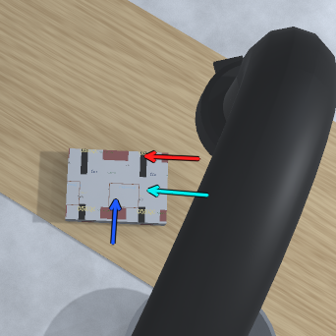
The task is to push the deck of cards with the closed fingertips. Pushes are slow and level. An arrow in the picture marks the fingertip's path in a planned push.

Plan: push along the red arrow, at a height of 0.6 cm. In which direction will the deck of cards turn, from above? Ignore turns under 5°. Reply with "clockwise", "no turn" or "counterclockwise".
counterclockwise
